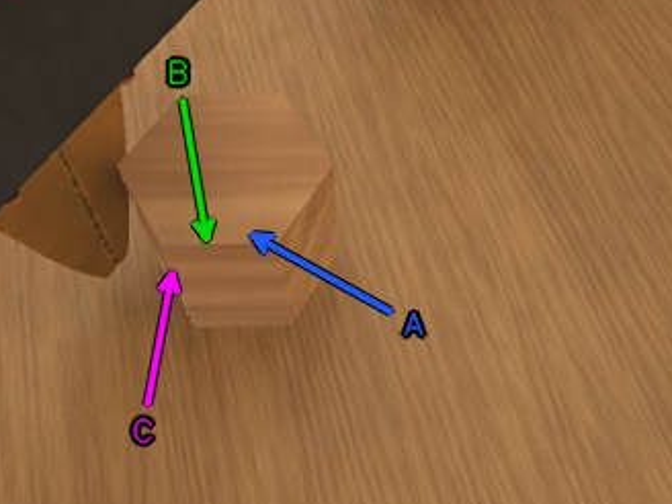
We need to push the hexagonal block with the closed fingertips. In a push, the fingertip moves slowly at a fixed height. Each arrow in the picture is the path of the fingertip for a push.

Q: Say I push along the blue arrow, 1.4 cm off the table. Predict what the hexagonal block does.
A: It slides along with almost no turn.
